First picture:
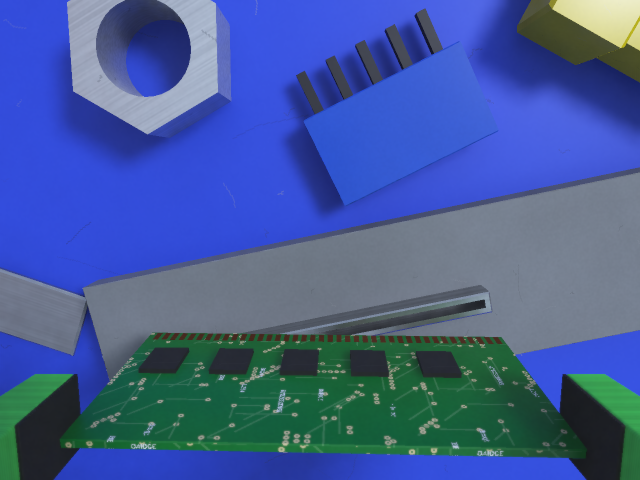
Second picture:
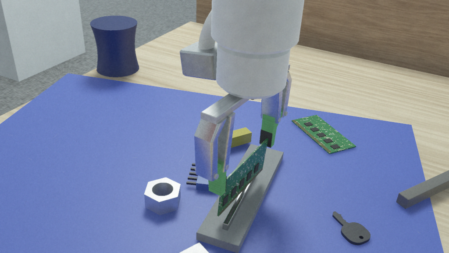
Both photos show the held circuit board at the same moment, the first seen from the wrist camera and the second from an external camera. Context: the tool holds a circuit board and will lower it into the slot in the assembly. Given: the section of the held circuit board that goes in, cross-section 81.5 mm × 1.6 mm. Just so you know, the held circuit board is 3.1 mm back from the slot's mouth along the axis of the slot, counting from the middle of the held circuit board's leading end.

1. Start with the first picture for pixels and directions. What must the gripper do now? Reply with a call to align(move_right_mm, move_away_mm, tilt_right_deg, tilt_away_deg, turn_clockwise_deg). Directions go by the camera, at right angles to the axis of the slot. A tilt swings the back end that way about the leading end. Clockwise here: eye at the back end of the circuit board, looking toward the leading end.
align(-1.9, 1.1, 2, -5, -12)
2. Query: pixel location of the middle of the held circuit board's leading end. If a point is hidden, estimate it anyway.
(324, 337)
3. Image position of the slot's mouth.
(316, 337)
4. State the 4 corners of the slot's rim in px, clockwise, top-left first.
(156, 365), (478, 300), (480, 308), (158, 373)
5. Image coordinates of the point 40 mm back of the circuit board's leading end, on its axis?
(318, 446)
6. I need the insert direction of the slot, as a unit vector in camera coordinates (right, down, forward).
[0.00, -0.16, 0.99]
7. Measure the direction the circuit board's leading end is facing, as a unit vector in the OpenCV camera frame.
[0.03, -0.23, 0.97]
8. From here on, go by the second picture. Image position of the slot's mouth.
(241, 195)
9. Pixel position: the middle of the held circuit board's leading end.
(241, 191)
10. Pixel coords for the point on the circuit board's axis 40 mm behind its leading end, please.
(246, 159)
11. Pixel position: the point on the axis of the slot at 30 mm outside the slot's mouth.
(243, 170)
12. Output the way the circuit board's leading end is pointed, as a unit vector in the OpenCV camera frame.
[-0.09, 0.81, 0.58]
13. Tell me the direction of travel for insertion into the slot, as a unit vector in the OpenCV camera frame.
[-0.04, 0.85, 0.52]
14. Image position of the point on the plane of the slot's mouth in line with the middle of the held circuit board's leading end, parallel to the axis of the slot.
(241, 193)
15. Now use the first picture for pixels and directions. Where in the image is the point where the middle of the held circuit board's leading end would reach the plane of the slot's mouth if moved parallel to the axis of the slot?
(324, 333)
